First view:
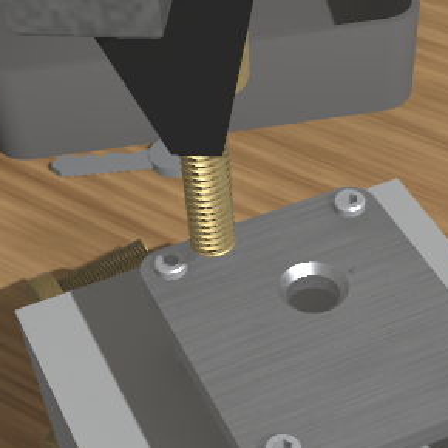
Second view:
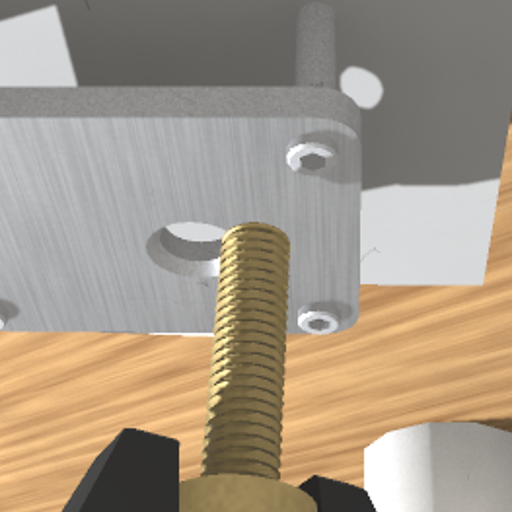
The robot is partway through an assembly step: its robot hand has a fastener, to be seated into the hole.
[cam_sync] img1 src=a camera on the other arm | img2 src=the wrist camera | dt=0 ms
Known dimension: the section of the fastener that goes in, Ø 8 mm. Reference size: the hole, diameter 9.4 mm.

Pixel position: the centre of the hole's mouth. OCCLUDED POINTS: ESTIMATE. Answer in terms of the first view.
(313, 287)
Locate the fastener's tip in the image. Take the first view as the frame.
(213, 242)
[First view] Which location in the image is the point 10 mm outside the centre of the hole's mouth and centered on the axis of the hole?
(313, 242)
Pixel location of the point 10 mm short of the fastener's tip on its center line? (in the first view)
(208, 194)
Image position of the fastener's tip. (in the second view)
(256, 240)
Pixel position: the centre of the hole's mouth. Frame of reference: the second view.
(195, 250)
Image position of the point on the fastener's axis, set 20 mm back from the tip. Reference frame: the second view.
(245, 401)
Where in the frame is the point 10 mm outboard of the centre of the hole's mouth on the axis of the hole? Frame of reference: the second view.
(187, 318)
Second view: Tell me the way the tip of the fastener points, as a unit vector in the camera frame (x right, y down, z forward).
[0.03, -0.76, 0.65]
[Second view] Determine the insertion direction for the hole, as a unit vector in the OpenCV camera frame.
[0.03, -0.76, 0.65]
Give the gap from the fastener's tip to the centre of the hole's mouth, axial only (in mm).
8
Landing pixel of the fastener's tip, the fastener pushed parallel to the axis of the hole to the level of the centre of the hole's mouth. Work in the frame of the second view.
(260, 182)
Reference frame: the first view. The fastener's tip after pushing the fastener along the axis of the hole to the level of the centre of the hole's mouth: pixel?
(216, 280)
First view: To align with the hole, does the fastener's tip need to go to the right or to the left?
Right
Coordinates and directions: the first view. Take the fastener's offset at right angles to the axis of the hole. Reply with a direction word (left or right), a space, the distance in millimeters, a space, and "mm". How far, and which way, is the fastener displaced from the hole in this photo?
left 17 mm
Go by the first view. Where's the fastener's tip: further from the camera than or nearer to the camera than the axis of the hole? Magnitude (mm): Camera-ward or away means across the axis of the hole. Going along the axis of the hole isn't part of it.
3 mm further
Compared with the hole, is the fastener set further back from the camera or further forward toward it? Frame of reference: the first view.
Further back
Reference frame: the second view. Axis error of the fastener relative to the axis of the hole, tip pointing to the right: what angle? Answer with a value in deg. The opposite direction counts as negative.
0
